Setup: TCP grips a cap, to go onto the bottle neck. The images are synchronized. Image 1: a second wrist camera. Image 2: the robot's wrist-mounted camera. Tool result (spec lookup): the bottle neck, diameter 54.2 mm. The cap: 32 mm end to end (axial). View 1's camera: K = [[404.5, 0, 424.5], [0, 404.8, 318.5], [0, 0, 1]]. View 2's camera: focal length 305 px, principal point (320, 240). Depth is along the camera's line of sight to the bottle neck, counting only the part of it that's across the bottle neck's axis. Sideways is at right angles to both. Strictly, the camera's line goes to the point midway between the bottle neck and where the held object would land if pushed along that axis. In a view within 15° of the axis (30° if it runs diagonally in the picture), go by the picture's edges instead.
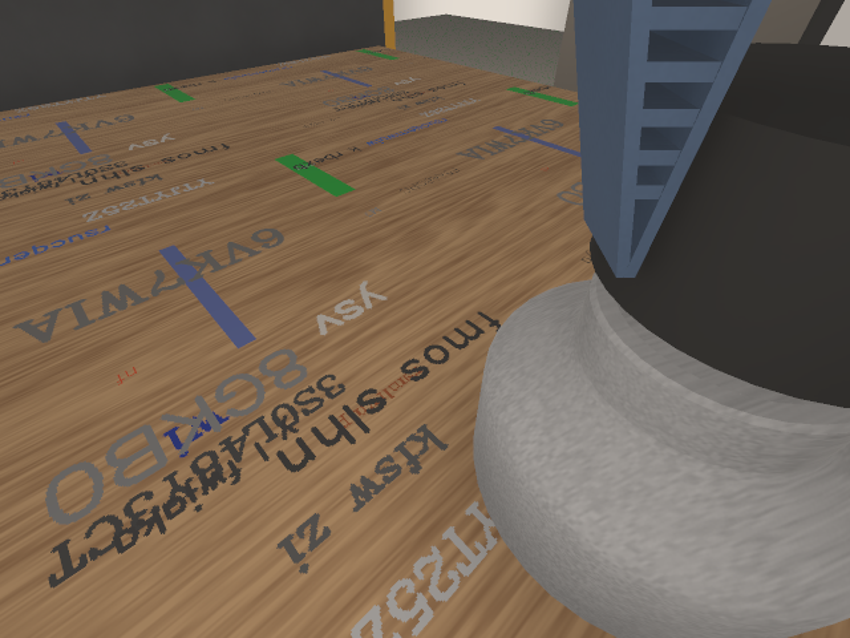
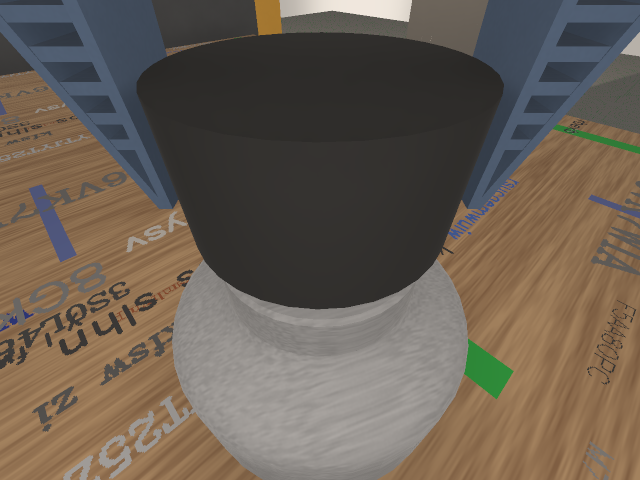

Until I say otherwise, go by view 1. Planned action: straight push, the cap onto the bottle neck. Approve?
Yes. It's lined up and straight, so push it straight on.
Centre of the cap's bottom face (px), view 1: (755, 275)
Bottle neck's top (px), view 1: (730, 312)
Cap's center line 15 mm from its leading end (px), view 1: (807, 201)
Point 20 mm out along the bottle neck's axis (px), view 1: (791, 224)
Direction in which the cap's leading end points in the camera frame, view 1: [0.00, 0.72, 0.69]
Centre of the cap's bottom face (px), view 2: (320, 207)
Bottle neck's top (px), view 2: (320, 234)
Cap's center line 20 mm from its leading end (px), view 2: (320, 128)
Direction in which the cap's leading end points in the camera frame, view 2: [0.00, 0.72, 0.69]
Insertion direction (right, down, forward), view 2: [0.00, 0.72, 0.69]
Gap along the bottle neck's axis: 9 mm
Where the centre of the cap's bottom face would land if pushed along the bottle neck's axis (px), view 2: (320, 234)
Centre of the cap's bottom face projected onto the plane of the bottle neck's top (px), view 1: (729, 312)
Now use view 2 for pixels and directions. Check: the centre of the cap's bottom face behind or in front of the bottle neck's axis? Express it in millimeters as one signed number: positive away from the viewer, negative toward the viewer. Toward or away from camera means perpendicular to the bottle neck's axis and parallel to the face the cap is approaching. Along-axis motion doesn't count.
0
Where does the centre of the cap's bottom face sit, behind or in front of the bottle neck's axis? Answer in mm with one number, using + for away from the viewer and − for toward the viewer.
0
